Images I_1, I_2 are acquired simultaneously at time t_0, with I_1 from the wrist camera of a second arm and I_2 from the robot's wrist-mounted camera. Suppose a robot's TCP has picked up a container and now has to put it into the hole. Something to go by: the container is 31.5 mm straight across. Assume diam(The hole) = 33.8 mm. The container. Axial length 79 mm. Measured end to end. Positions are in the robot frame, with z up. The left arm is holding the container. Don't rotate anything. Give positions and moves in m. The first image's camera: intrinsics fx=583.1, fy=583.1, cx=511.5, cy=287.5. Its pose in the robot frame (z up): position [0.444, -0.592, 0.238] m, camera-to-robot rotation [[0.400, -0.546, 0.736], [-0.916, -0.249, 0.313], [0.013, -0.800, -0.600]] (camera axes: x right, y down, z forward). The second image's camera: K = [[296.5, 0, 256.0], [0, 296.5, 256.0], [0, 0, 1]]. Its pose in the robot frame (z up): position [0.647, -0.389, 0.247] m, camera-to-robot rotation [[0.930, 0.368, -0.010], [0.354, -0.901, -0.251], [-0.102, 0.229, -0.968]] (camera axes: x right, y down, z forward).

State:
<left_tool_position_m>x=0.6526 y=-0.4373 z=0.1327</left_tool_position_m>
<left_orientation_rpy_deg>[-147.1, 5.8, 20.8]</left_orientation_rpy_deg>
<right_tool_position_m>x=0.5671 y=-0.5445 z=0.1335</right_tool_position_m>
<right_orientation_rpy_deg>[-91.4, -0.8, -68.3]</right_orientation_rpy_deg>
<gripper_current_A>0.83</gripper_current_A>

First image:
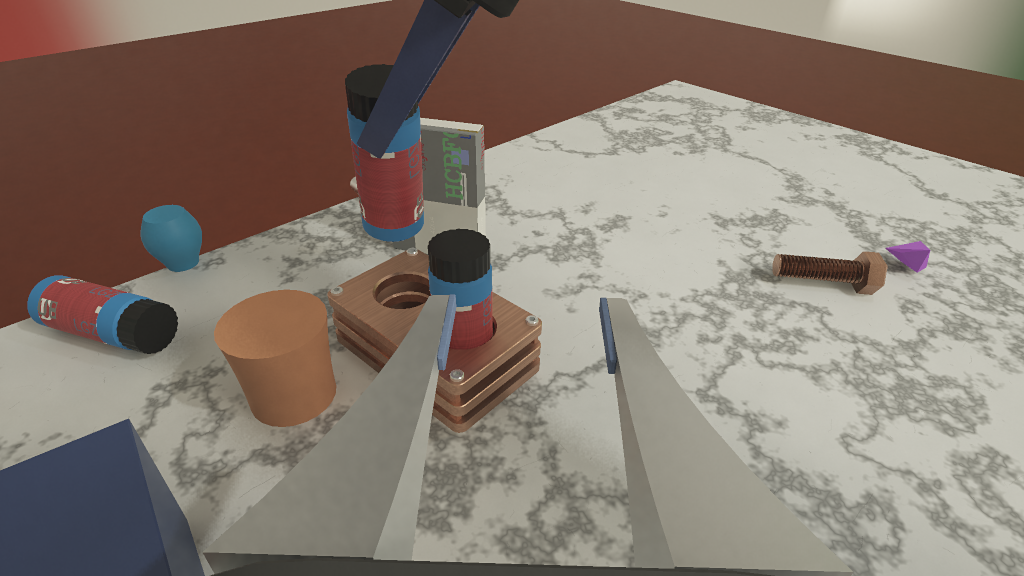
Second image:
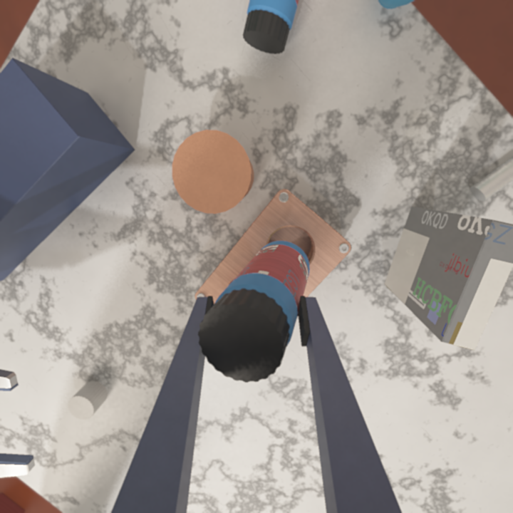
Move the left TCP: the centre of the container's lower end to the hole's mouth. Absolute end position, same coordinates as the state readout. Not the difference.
x=0.6571 y=-0.4358 z=0.0865
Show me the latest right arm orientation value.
[-91.4, -0.8, -68.3]
